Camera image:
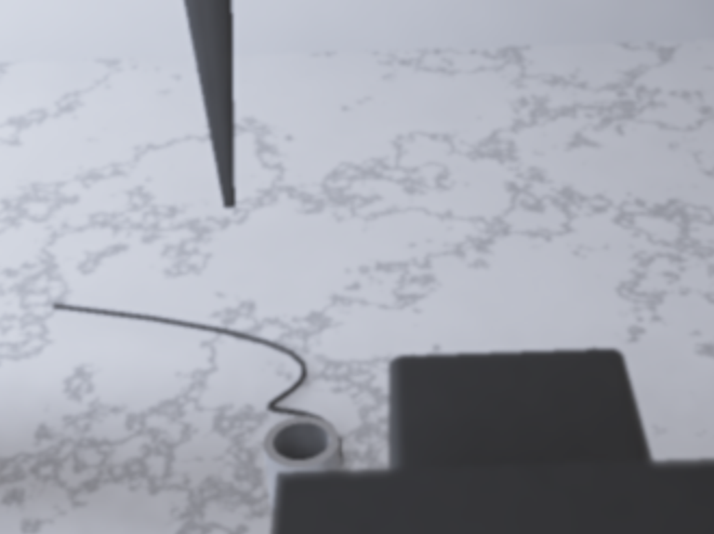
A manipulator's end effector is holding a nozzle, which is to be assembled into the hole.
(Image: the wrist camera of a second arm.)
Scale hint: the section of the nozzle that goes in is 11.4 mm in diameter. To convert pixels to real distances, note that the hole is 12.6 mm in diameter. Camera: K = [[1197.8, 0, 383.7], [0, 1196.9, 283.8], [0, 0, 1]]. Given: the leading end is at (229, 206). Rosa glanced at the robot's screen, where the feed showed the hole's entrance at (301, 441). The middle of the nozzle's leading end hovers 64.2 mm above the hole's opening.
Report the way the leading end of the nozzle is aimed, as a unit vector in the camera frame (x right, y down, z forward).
[0.05, 0.93, 0.37]
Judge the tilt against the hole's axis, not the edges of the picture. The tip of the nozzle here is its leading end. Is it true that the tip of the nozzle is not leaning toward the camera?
No
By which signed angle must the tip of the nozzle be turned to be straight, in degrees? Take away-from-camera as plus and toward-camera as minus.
+12°
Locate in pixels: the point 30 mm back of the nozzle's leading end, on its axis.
(213, 46)
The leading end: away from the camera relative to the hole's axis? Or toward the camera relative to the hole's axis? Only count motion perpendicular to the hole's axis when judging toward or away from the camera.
Toward
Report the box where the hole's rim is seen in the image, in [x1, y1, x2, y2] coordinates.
[272, 422, 329, 460]
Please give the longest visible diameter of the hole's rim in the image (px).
57 px
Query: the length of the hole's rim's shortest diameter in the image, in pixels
38 px
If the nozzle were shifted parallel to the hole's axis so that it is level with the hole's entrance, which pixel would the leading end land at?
(259, 461)
